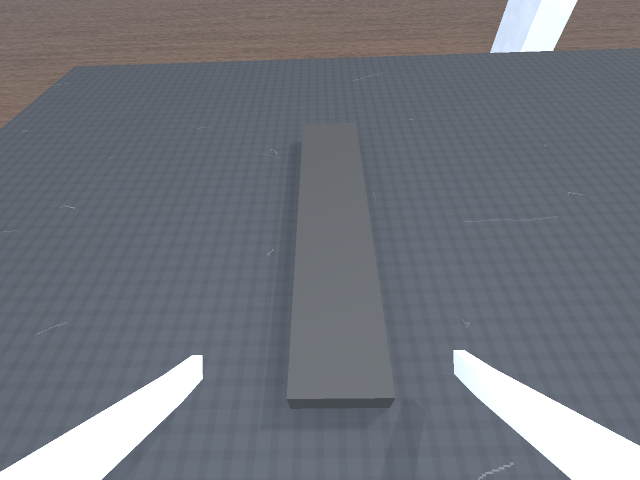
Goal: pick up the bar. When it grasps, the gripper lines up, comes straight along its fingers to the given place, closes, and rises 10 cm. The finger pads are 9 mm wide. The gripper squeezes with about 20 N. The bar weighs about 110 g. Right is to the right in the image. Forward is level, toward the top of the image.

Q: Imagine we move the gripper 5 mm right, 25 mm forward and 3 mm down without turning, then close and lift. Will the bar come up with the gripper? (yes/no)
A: no

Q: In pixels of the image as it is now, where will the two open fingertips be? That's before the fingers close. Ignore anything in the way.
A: (229, 312) and (447, 307)
